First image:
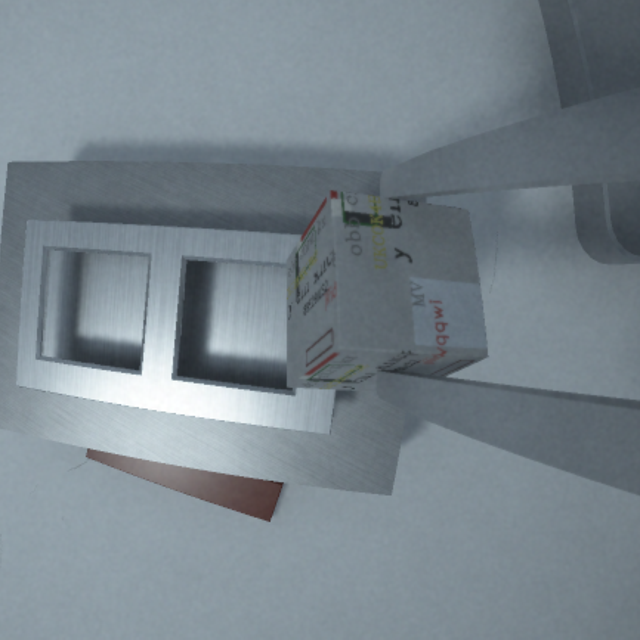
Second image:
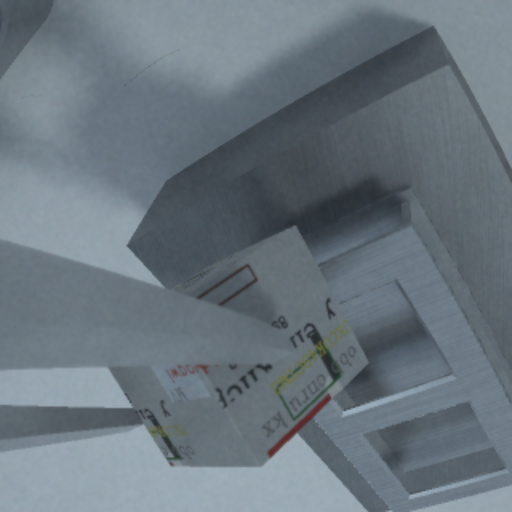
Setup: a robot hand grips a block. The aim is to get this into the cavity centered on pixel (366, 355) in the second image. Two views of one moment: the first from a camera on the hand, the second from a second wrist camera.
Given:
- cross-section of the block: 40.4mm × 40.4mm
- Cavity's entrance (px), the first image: (238, 324)
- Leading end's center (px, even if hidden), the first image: (348, 326)
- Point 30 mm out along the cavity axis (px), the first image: (220, 331)
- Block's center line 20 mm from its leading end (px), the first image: (373, 305)
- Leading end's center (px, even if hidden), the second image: (284, 310)
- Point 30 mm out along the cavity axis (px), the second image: (361, 424)
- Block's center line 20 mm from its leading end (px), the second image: (237, 346)
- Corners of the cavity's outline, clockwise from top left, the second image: (277, 333), (394, 283), (452, 377), (343, 413)
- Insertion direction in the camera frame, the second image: [0.20, -0.71, 0.67]
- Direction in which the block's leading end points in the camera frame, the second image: [0.66, -0.54, 0.52]
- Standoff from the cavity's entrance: 0.0166 m
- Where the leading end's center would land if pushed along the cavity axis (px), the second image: (292, 275)
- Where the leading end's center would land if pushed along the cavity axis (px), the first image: (348, 323)

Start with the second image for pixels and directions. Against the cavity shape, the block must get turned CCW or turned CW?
CW

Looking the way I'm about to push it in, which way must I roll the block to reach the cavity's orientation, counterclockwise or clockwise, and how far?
Clockwise, 4°.

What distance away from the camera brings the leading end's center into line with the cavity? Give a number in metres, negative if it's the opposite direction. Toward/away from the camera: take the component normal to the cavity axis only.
0.0276

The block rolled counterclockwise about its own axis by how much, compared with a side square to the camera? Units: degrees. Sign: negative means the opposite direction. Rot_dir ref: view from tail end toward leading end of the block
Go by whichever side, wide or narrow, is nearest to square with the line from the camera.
-13

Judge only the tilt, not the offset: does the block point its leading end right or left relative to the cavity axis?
Right

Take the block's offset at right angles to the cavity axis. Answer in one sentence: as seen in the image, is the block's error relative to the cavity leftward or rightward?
Its error is leftward.

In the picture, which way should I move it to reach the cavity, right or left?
right
